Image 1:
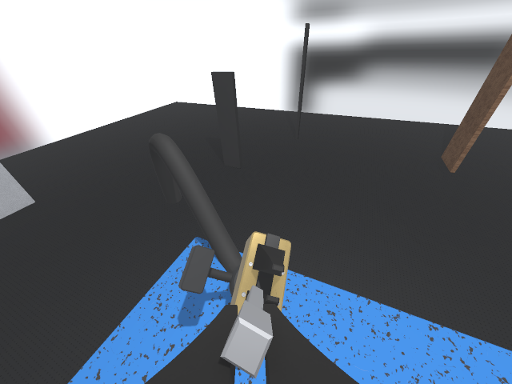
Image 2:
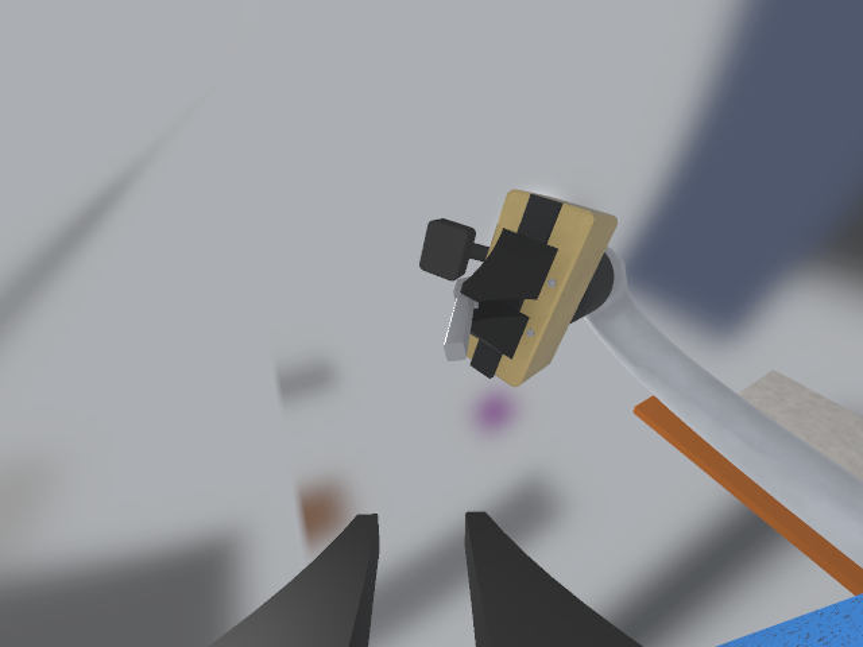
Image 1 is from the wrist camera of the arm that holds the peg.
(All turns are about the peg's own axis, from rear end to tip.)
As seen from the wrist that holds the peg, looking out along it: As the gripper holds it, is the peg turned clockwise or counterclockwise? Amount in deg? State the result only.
Clockwise, 27 degrees
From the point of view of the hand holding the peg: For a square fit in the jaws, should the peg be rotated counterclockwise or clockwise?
Counterclockwise
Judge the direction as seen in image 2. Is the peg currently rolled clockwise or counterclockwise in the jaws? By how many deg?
Counterclockwise, 27 degrees
